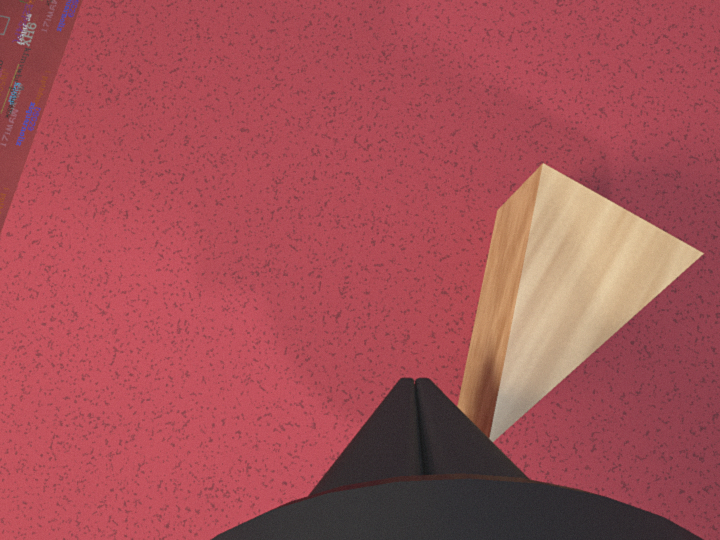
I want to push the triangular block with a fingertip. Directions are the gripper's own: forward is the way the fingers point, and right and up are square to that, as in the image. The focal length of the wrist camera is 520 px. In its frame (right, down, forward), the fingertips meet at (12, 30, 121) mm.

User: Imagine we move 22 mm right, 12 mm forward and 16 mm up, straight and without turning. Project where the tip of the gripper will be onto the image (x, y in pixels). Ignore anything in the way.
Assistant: (506, 315)

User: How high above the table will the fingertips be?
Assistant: 40 mm

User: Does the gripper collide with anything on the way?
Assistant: Yes.

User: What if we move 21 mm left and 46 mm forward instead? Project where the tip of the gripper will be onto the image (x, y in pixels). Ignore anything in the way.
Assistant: (336, 292)

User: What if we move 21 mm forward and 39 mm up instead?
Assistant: (414, 205)
